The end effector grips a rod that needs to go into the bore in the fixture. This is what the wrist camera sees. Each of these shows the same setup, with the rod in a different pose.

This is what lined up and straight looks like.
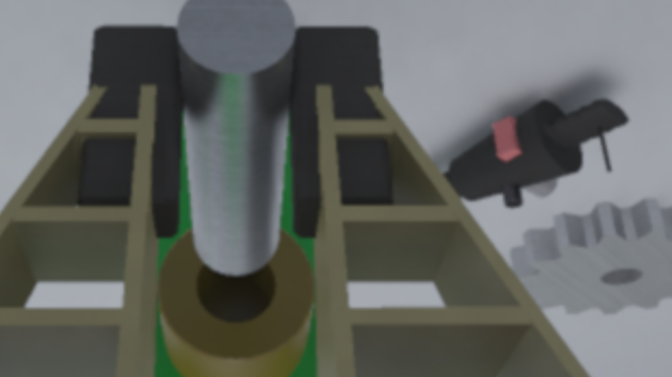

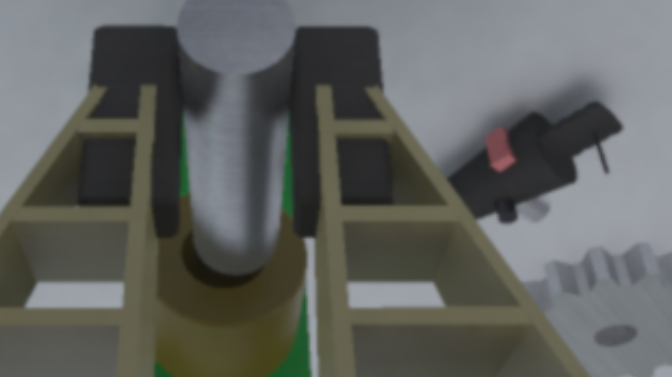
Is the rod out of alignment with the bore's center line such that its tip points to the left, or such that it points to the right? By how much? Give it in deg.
right, 2°

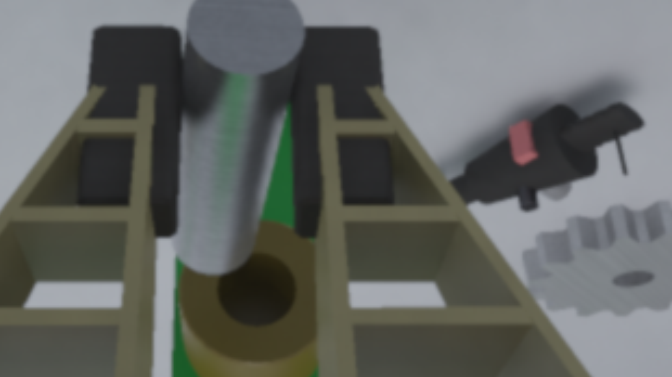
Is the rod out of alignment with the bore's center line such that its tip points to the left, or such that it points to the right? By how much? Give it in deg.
left, 5°

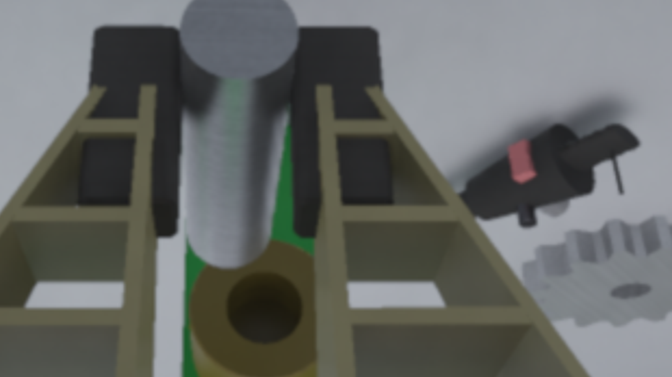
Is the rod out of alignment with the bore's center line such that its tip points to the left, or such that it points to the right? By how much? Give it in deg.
left, 2°

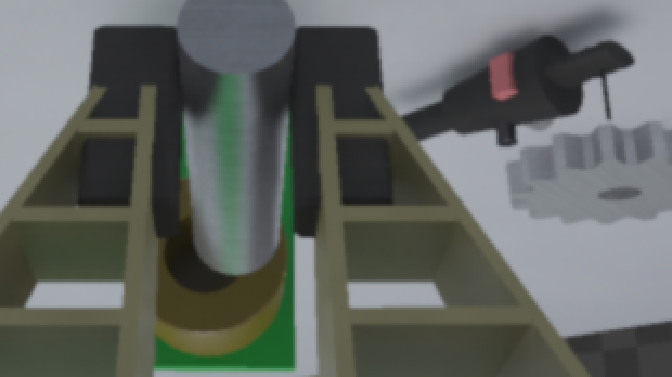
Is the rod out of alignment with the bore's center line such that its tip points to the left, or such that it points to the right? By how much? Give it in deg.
0°

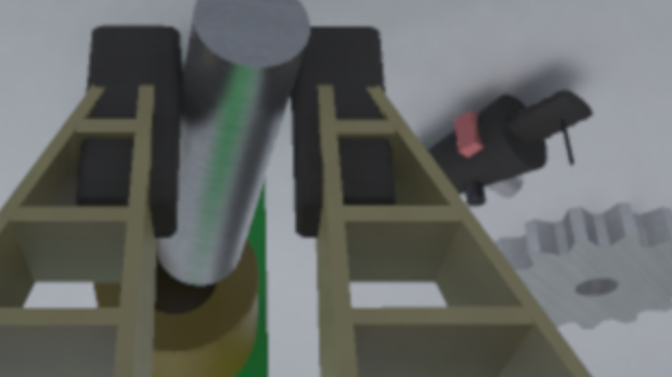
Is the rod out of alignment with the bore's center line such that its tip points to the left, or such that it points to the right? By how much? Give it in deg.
left, 8°

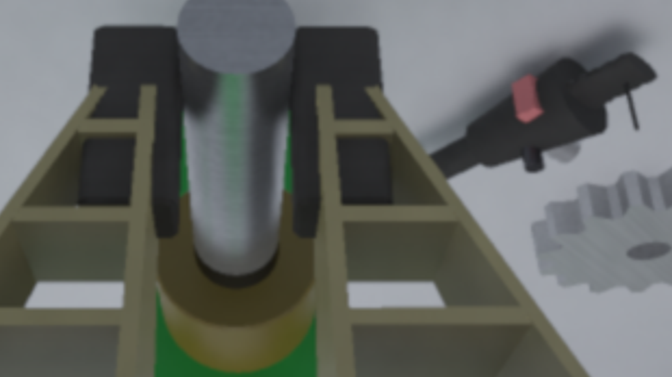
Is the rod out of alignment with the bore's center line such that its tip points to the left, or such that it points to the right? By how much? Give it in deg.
left, 1°

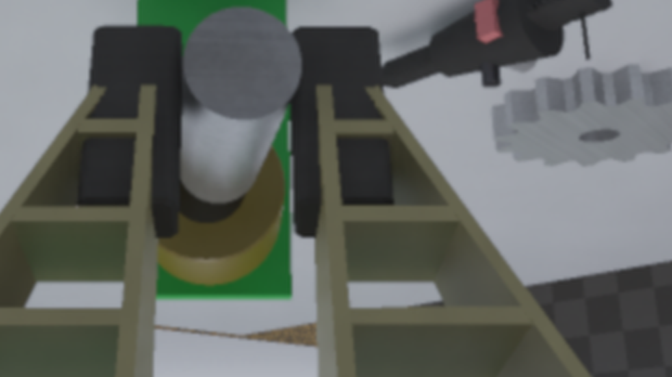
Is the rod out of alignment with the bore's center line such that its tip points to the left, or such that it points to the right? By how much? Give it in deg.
left, 3°
